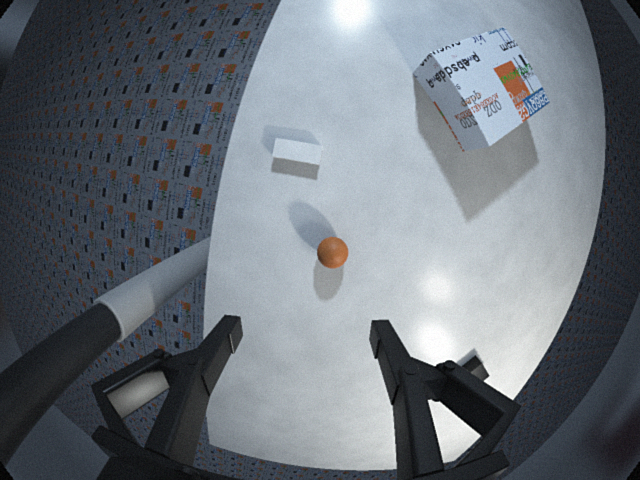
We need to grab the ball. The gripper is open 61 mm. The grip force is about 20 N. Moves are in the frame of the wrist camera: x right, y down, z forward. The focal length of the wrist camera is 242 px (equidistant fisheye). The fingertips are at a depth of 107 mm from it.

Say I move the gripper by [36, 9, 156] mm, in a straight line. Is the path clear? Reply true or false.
true

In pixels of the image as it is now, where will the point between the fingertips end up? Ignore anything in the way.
[346, 286]
